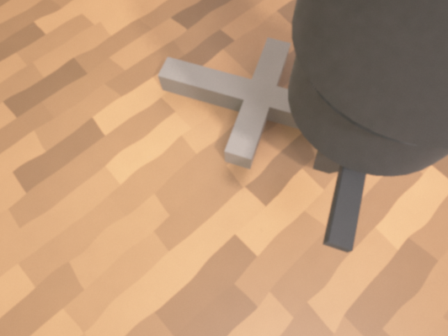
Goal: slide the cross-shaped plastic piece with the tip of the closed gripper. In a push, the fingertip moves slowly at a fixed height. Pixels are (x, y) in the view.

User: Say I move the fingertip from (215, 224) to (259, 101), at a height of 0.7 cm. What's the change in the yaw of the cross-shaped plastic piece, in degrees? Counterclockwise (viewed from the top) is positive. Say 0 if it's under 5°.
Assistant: 0
